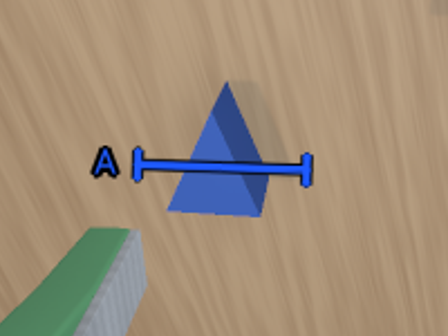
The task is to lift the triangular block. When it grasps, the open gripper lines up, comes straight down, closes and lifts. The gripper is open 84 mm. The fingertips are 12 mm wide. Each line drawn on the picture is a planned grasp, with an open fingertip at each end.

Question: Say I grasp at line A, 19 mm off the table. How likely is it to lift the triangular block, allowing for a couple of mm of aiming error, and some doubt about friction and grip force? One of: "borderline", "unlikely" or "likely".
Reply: likely
